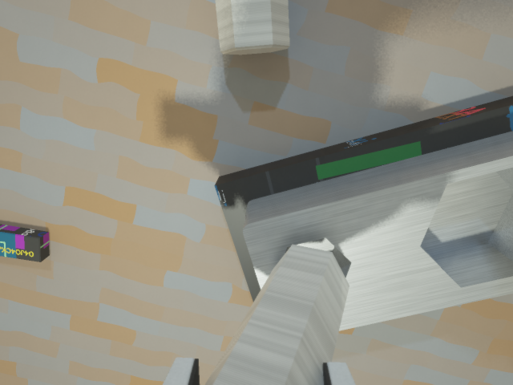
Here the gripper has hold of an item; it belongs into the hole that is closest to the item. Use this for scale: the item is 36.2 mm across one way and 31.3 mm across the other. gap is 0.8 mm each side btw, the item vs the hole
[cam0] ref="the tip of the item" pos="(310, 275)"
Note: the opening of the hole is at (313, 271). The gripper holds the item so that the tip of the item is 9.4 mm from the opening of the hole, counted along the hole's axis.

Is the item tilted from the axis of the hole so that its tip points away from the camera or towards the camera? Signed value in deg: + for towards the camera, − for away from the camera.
0

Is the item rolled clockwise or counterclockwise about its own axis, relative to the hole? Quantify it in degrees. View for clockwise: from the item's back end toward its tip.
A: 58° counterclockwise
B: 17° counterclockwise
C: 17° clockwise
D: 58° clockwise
C

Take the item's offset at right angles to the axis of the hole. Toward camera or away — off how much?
4 mm toward the camera.

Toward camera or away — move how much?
4 mm away from the camera.

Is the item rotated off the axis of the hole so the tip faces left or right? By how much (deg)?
21° right
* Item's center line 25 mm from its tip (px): (296, 310)
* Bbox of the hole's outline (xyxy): [278, 238, 350, 302]
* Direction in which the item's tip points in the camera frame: [0.37, -0.37, 0.85]
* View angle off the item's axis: 38°
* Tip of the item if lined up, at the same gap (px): (316, 281)
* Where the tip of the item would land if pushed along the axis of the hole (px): (308, 265)
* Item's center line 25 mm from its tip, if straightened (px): (318, 308)
